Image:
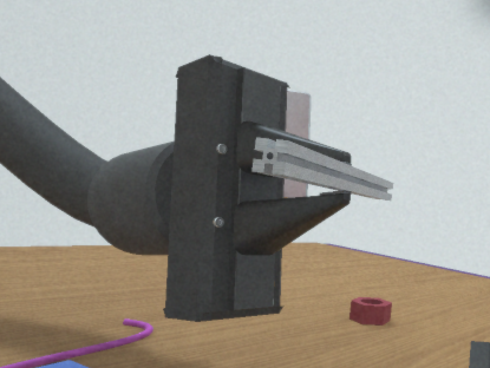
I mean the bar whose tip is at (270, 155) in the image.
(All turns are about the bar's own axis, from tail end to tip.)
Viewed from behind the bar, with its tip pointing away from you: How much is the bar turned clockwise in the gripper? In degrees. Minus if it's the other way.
-7
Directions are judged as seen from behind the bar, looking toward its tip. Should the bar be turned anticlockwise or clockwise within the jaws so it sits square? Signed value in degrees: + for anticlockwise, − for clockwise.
-7
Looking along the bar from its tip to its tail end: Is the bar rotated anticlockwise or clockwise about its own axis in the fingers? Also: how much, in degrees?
clockwise, 7°
